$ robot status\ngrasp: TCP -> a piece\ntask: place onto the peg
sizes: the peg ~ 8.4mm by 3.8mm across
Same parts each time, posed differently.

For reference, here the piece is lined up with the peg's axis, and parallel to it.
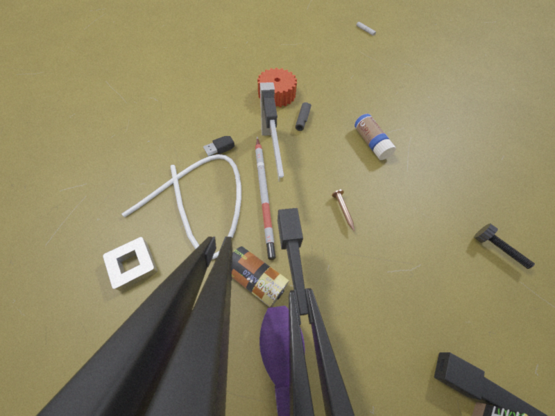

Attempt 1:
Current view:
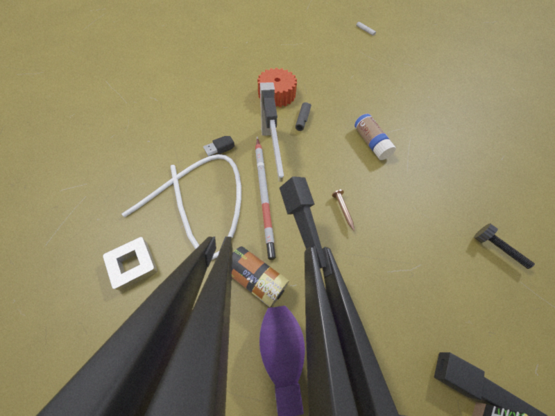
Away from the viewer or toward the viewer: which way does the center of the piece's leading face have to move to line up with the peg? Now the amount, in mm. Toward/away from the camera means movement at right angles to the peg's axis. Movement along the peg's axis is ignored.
toward, 1.6 mm
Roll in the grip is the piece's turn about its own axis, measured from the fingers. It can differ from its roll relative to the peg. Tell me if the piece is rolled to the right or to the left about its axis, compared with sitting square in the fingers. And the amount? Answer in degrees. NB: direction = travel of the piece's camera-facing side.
right, 9°
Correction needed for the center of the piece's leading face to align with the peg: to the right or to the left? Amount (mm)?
left, 8.4 mm
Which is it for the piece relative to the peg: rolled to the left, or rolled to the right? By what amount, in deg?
right, 31°
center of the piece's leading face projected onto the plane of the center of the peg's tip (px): [291, 179]

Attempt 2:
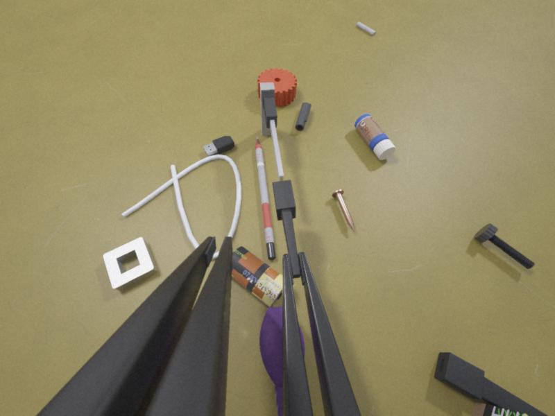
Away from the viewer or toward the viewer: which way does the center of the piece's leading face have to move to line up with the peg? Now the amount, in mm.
away, 1.9 mm
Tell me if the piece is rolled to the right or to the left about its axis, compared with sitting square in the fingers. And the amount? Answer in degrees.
left, 5°
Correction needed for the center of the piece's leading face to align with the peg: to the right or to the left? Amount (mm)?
right, 0.5 mm
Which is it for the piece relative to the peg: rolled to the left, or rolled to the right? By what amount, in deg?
left, 5°
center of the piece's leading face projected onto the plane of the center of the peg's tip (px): [280, 178]

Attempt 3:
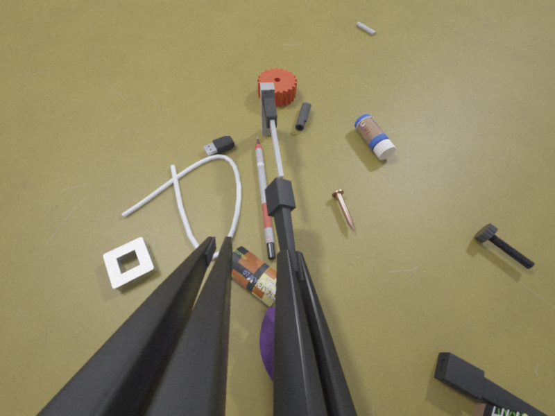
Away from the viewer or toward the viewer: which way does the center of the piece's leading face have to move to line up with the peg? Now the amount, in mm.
away, 2.1 mm
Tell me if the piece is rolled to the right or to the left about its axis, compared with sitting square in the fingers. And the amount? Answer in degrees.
left, 13°
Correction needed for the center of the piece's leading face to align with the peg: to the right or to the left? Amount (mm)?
right, 3.8 mm
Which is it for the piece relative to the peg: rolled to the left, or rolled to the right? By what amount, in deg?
right, 29°
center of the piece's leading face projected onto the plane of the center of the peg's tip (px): [276, 178]

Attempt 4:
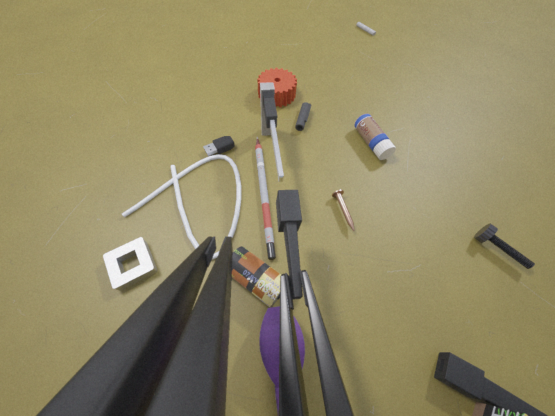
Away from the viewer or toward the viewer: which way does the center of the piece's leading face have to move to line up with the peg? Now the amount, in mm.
away, 12.6 mm
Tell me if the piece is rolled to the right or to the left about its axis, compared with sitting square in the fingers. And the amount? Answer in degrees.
right, 17°
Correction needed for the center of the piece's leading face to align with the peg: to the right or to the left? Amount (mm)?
left, 1.9 mm
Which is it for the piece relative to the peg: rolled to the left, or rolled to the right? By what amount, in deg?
right, 3°
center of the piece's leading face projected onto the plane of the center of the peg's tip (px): [282, 170]

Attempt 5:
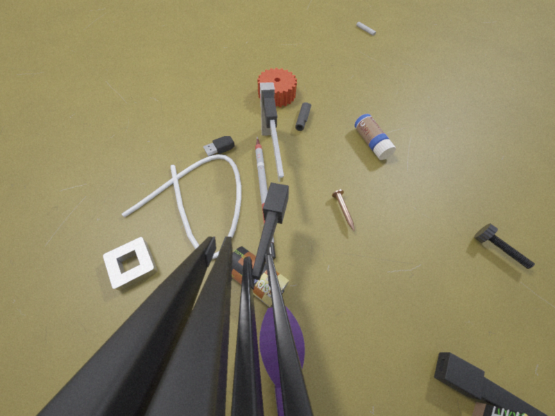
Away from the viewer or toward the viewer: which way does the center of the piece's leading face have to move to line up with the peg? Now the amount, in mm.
away, 0.9 mm
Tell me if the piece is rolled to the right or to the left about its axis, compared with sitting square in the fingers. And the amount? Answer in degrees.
right, 4°
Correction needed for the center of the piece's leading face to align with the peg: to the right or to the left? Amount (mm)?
right, 2.6 mm
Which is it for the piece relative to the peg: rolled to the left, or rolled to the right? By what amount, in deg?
left, 4°
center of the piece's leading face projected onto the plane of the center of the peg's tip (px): [278, 179]

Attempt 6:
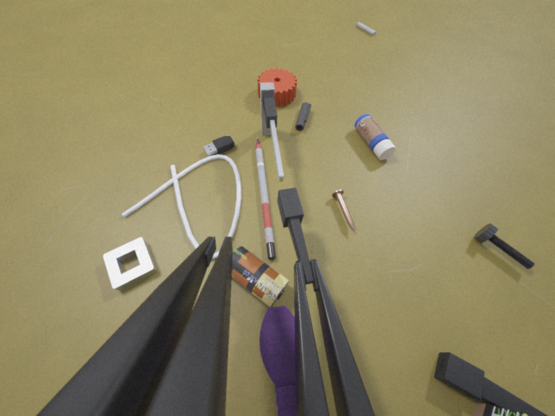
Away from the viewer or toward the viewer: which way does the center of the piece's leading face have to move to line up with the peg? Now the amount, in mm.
toward, 4.1 mm
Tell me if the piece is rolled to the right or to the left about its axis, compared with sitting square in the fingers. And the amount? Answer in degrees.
left, 2°
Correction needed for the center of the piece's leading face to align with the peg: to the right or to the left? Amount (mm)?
left, 2.1 mm
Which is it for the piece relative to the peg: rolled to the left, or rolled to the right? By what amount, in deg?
right, 1°
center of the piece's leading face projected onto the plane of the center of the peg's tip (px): [284, 181]

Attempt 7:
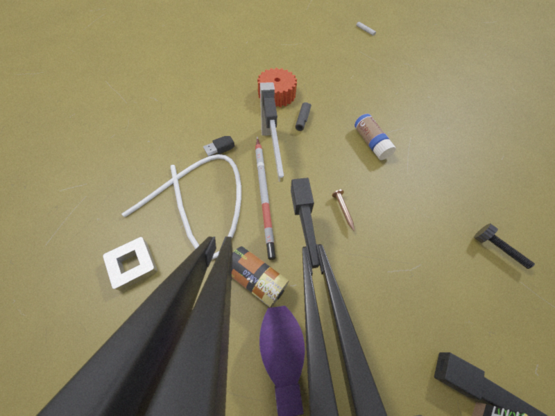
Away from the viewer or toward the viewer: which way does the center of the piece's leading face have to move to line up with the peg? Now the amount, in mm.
toward, 11.7 mm
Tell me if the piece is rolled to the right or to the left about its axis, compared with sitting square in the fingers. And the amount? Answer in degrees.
right, 5°
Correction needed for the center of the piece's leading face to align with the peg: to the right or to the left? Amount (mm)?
left, 14.3 mm
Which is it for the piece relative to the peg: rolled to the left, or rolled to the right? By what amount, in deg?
left, 2°
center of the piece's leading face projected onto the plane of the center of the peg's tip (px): [299, 184]
